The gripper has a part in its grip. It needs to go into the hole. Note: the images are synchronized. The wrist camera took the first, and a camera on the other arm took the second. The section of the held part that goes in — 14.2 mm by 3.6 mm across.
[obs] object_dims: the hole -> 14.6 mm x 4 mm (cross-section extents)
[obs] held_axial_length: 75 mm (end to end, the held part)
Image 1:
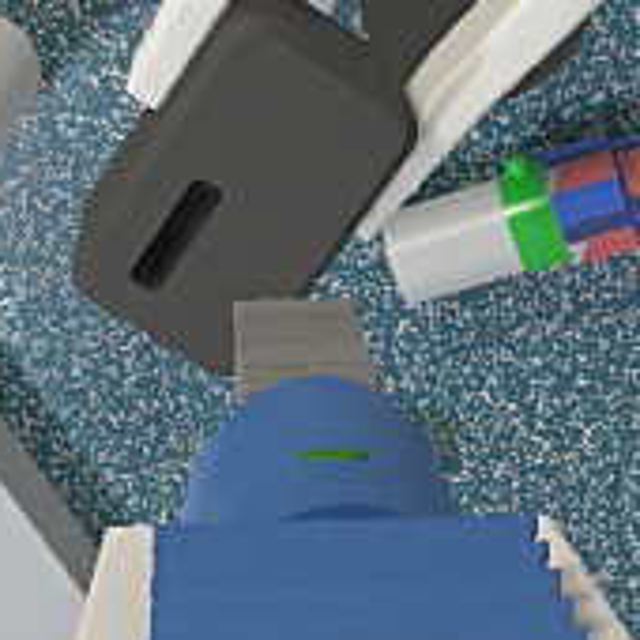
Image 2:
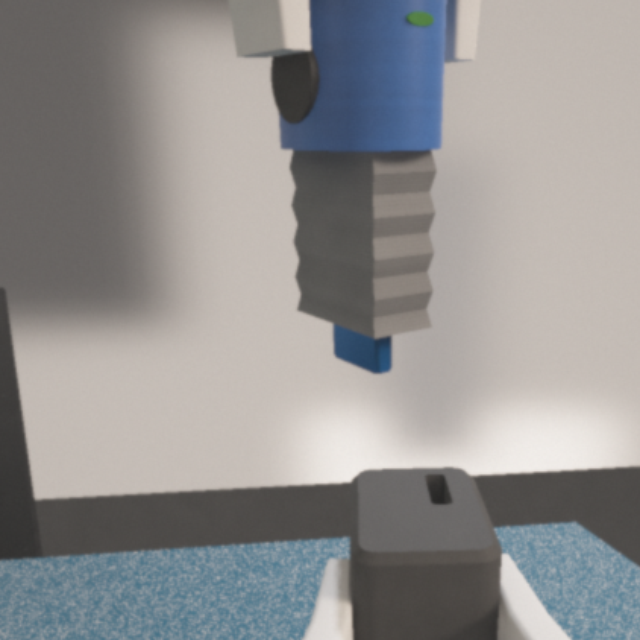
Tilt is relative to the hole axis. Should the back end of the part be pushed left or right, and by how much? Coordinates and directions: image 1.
Left, 2°

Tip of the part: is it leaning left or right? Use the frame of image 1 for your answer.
Left.

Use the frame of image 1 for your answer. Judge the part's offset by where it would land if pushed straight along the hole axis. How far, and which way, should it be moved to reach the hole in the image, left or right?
12.0 mm left

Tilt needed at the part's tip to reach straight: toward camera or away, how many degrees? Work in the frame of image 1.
Toward, 3°

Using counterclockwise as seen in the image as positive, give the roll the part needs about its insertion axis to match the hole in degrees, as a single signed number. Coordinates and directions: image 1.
-34

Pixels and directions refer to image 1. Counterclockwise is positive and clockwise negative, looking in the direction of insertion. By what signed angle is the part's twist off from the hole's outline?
+34°

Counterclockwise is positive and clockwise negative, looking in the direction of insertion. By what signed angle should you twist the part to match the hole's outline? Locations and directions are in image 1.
-34°

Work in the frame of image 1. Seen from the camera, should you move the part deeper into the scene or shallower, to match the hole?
Shallower
